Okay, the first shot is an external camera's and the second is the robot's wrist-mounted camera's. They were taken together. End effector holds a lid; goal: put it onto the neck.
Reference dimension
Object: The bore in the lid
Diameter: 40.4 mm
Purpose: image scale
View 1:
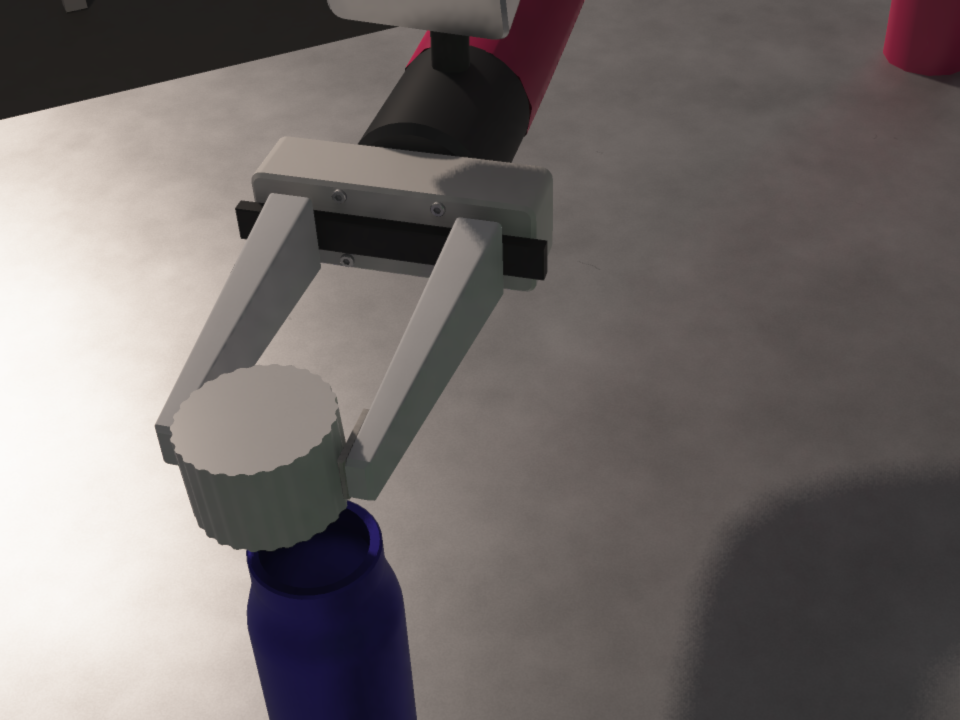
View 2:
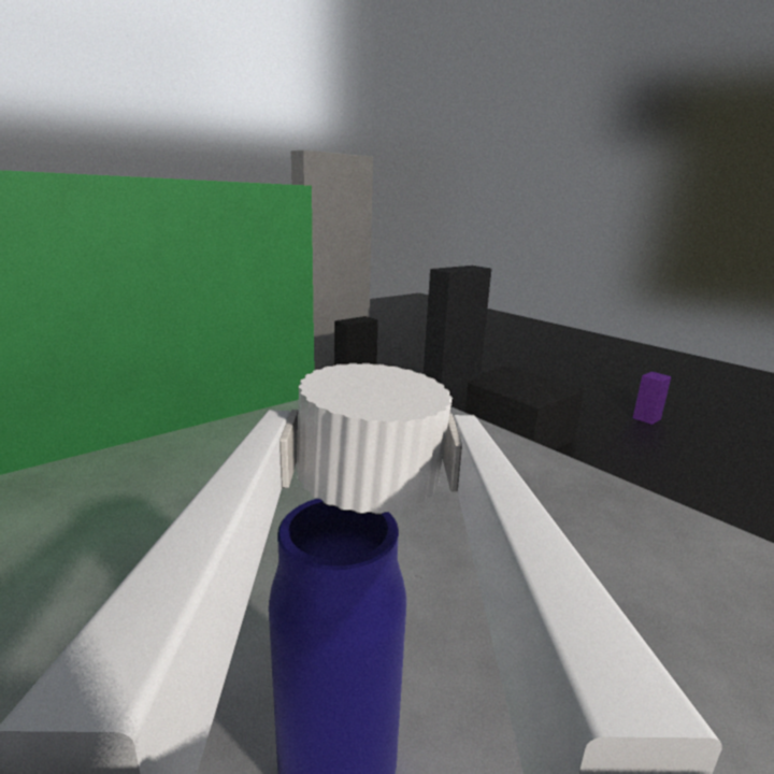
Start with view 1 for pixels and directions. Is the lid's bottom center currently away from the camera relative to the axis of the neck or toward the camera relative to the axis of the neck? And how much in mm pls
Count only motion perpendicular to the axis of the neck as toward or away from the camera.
Away, 3.5 mm
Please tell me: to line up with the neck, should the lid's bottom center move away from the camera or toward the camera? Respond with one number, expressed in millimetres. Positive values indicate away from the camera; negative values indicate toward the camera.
-3.5
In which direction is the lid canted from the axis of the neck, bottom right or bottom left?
Right
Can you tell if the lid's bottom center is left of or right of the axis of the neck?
Left
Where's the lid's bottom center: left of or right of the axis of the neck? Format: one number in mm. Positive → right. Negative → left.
-8.5
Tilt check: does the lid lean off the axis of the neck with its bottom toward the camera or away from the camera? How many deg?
Toward, 3°
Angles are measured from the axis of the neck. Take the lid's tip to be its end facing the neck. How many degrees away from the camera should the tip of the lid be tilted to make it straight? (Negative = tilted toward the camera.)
3°
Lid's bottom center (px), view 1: (273, 492)
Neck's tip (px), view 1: (314, 544)
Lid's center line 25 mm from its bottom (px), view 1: (256, 425)
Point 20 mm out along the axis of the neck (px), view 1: (305, 496)
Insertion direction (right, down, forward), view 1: [0.03, 0.76, 0.65]
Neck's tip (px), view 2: (338, 526)
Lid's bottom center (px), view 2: (368, 470)
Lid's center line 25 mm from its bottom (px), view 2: (375, 397)
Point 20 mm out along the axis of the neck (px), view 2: (339, 473)
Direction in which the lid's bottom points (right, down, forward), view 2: [-0.10, 0.93, 0.36]
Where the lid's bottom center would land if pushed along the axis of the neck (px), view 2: (366, 525)
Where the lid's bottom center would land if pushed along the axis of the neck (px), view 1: (283, 541)
